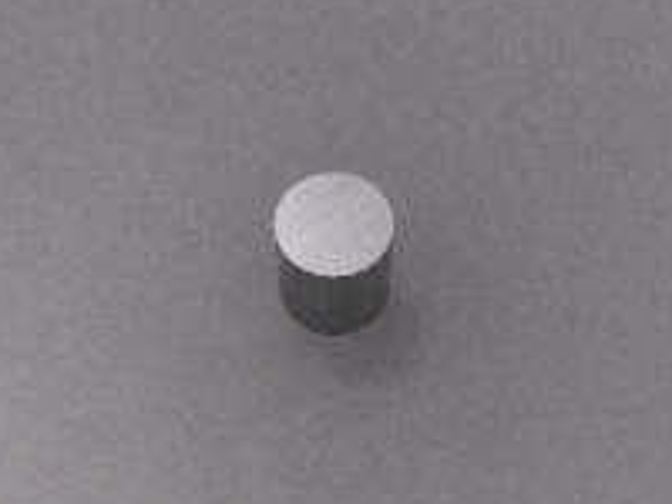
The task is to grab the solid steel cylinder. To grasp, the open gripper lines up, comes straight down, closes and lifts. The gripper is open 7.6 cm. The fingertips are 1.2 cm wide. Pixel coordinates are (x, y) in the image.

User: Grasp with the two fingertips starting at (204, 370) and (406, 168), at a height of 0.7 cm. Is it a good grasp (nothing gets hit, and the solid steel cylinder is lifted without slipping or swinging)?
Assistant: Yes
